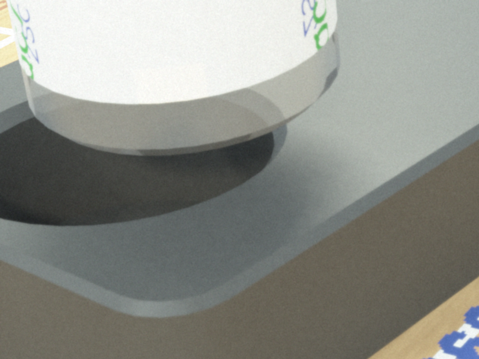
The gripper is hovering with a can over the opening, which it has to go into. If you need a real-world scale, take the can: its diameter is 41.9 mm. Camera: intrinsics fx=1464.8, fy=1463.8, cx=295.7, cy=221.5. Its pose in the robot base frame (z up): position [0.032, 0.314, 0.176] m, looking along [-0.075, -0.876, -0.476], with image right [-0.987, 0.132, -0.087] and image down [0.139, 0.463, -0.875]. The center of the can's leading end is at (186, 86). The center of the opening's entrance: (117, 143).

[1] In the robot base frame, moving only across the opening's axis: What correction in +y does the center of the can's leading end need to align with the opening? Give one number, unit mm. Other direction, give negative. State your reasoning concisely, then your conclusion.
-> Move right ≈ -10.5 mm, along [-1.00, -0.01, 0.00]
Move away from the camera ≈ 5.9 mm, along [0.01, -1.00, 0.00]
y: -10.5 × -0.01 + 5.9 × -1.0 = -5.8 mm
Answer: -5.8
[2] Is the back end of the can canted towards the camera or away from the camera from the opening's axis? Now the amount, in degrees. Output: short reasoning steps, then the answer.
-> If it were straight, the can would be seen about 67° from end-on
It's seen about 64° from end-on
Its back end leans 67 - 64 = 3° towards the camera, so its bottom points away from the camera
Answer: towards, 3°
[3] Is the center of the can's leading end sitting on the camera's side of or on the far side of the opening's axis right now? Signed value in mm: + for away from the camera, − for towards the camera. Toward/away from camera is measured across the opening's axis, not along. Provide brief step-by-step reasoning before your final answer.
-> Bottom at (186, 86), opening at (117, 143)
Gap along the axis ≈ 9.6 mm
Pushed straight in, it lands at (194, 150)
Its miss has a component of 17.7 px towards the camera
Scale that way ≈ 3.03 px/mm
Offset = 17.7 / 3.03 = 5.8 mm
Answer: -5.8
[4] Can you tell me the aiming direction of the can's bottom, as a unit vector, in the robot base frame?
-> [-0.01, -0.06, -1.00]
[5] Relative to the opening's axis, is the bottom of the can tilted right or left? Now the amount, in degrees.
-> right, 1°
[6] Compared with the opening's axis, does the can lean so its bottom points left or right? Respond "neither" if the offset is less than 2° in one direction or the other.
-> neither
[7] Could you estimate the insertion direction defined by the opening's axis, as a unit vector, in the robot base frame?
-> [0.00, 0.00, -1.00]
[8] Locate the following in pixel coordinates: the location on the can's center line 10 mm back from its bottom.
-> (176, 17)
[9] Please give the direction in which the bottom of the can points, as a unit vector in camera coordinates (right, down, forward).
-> [0.09, 0.85, 0.52]
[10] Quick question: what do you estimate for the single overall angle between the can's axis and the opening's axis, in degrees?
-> 3°
